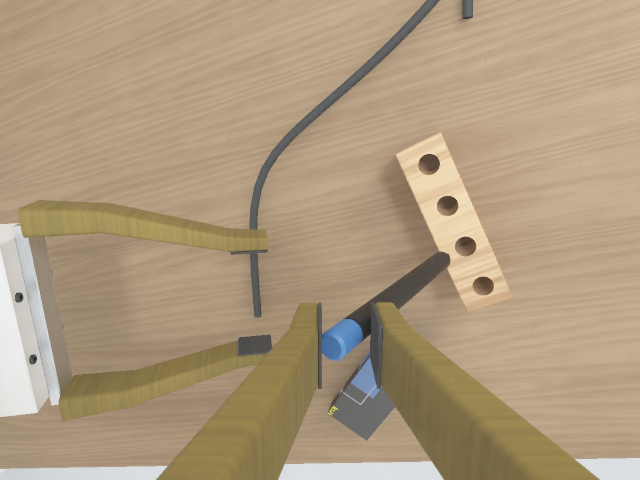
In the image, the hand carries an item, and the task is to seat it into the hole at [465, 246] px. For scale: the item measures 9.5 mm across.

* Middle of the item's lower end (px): (449, 254)
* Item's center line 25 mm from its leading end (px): (436, 264)
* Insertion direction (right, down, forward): [0.27, -0.25, 0.93]
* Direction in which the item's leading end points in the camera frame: [0.52, -0.18, 0.83]
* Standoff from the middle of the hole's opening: 0.3 mm
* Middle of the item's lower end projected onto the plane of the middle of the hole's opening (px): (449, 254)
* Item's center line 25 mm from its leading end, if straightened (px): (449, 268)
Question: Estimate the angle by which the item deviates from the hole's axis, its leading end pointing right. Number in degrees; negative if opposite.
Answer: 15
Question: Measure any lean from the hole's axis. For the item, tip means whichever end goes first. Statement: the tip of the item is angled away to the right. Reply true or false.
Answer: true
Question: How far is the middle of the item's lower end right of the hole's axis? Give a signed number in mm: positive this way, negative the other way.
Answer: -9.3
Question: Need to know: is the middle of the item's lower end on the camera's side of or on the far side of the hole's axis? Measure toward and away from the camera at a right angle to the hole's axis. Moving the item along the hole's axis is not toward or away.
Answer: Far side
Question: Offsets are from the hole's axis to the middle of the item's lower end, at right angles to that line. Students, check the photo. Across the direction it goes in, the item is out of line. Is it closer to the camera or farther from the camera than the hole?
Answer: Farther
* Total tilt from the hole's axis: 16°
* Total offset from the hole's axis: 9.9 mm
